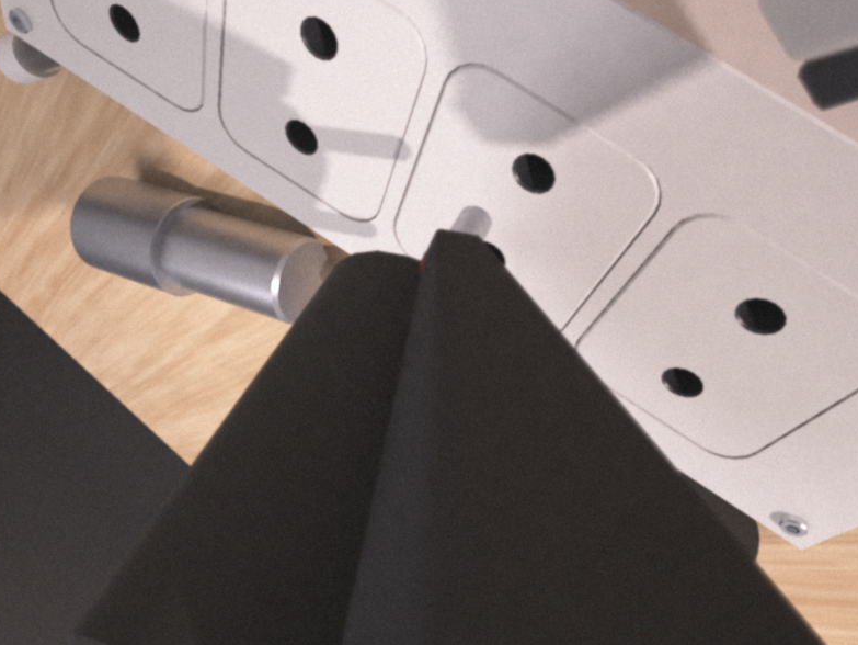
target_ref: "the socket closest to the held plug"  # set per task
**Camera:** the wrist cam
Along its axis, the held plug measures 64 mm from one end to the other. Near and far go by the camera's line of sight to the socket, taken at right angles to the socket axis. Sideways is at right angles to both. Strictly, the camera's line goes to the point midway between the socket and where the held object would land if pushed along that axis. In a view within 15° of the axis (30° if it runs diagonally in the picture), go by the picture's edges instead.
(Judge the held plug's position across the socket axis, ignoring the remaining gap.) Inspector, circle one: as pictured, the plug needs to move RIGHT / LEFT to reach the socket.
Right

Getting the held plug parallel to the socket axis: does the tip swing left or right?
right

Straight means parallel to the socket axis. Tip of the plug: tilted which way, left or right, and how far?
6° to the left
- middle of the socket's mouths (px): (508, 218)
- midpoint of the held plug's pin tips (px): (453, 262)
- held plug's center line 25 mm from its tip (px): (374, 399)
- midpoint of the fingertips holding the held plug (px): (395, 351)
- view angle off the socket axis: 44°
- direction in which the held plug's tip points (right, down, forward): [0.39, -0.69, 0.62]
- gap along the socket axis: 12.6 mm
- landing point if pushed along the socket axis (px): (493, 210)
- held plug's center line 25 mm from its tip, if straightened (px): (354, 391)
